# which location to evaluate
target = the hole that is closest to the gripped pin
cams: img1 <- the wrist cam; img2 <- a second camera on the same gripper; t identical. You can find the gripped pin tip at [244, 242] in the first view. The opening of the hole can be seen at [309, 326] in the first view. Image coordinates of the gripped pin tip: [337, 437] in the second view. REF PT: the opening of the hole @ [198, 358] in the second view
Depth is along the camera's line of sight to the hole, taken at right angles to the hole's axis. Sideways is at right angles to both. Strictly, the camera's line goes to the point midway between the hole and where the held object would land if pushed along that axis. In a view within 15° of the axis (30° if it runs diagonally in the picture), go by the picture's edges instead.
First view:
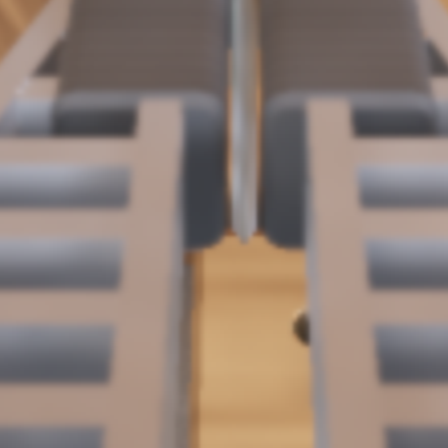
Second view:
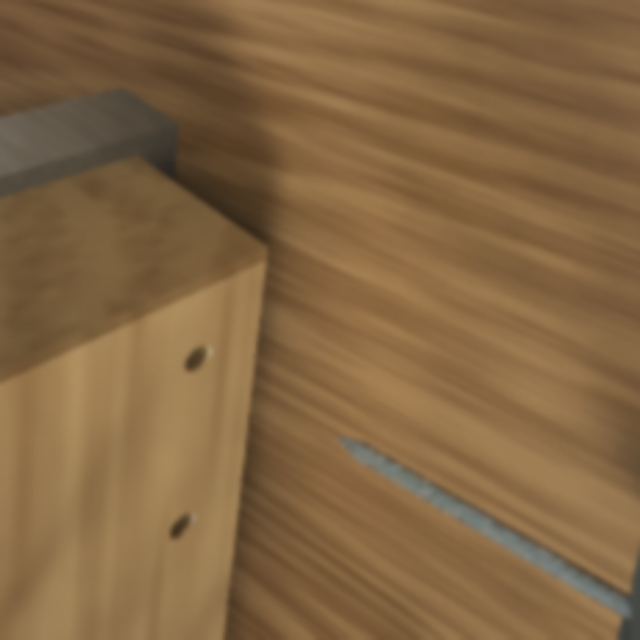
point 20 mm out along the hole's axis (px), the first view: [316, 246]
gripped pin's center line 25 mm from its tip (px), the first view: [244, 58]
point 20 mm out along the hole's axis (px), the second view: [315, 455]
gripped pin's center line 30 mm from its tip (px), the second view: [600, 590]
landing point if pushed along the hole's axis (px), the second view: [192, 321]
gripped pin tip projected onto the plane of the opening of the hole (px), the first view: [245, 338]
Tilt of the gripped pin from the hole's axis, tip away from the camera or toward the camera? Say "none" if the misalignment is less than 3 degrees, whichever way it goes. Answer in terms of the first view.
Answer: toward
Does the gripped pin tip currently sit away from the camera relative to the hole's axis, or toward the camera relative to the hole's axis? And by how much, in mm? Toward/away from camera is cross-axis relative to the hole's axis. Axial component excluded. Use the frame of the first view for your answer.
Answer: toward, 1.4 mm
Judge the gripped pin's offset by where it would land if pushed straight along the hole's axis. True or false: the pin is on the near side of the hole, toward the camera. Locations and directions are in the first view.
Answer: True
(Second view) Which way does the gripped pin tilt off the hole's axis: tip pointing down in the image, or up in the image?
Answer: down
